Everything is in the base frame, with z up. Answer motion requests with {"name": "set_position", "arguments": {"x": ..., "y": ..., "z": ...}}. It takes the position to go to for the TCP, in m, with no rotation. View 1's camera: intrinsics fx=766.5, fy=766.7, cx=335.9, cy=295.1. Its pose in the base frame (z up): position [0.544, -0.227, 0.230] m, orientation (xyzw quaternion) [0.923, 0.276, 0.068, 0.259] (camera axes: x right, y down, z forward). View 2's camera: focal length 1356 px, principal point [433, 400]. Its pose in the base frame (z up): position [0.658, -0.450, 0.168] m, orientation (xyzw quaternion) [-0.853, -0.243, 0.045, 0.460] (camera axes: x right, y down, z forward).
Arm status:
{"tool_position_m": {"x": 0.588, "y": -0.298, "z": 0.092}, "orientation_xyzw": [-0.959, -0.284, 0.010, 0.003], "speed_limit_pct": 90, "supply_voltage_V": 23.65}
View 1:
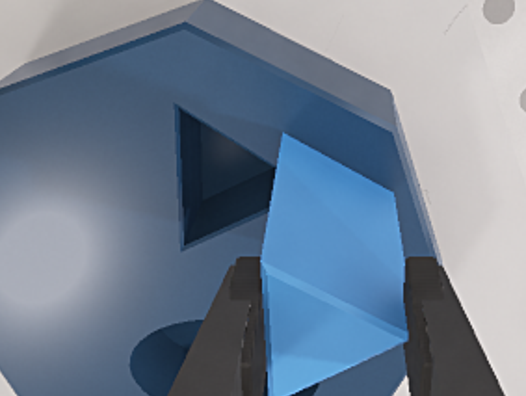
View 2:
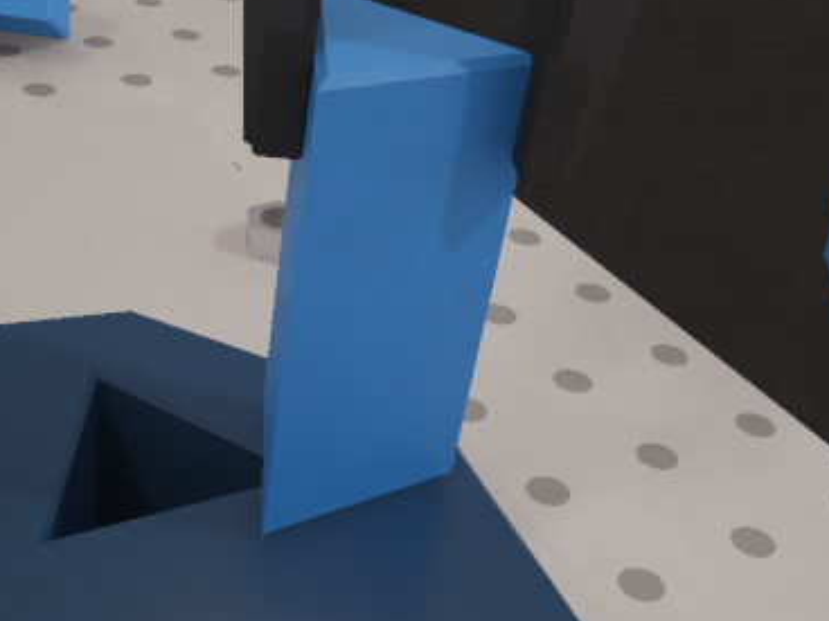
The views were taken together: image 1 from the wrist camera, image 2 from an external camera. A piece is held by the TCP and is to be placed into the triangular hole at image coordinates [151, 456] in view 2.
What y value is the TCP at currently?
-0.298

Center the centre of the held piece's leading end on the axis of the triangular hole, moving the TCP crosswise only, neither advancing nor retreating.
{"name": "set_position", "arguments": {"x": 0.565, "y": -0.311, "z": 0.092}}
